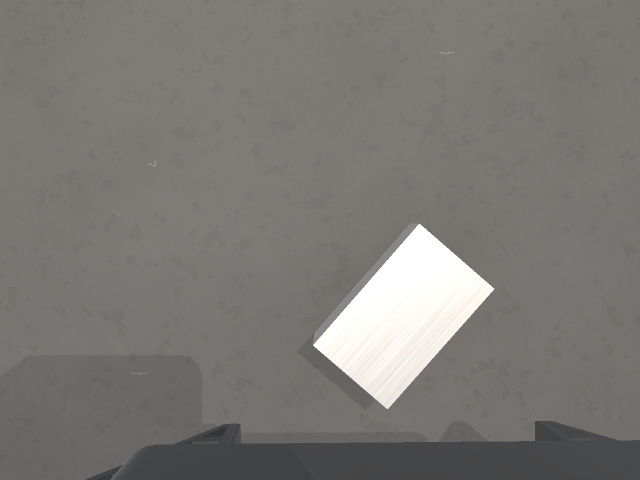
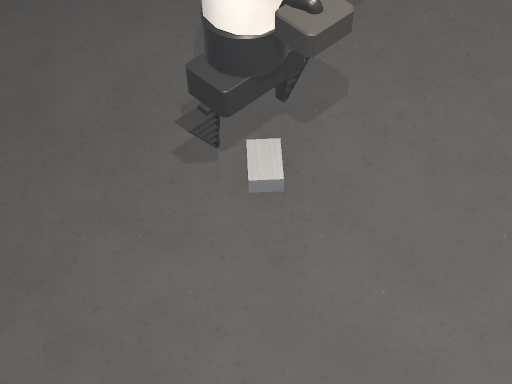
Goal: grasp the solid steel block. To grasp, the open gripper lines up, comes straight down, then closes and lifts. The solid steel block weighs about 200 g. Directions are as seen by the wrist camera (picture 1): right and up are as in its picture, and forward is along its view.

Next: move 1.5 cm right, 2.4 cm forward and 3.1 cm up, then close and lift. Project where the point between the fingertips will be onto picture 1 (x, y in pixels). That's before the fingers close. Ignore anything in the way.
(421, 313)

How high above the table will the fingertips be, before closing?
1.3 cm

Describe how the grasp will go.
It's held firmly, and lifts cleanly.

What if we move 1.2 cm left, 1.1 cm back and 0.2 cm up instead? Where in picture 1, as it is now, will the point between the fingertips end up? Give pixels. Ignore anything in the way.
(343, 452)
